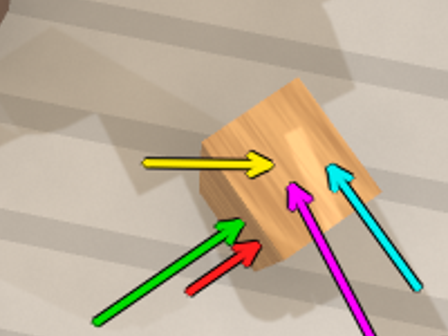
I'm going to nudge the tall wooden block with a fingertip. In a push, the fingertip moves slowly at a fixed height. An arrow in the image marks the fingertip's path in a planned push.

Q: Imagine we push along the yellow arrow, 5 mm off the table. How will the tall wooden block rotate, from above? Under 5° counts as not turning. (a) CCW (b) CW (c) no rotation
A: b

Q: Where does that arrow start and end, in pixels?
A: From (146, 163) to (268, 164)
